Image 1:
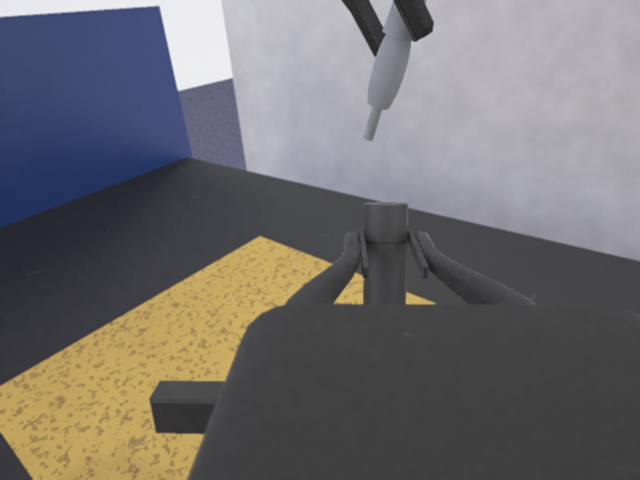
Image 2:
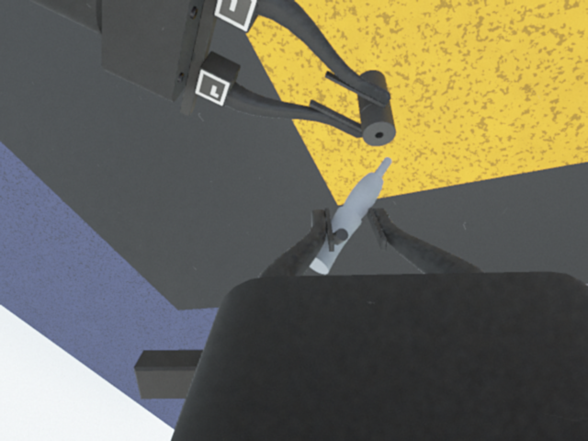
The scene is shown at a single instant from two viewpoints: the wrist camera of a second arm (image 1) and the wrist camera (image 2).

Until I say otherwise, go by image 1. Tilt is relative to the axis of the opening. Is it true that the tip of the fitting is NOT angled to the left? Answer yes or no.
no
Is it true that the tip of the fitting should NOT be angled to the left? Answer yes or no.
yes
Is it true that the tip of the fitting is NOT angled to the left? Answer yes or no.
no
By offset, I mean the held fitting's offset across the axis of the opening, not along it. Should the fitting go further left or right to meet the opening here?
right
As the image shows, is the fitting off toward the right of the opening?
No
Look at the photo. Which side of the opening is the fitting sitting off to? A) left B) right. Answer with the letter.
A
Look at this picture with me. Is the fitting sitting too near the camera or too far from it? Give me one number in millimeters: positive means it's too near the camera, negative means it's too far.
+3.6 mm
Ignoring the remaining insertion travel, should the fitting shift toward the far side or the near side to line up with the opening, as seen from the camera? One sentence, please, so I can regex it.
It should shift toward the far side.
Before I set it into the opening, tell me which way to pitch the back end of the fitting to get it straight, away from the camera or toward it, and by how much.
Away from the camera by 30°
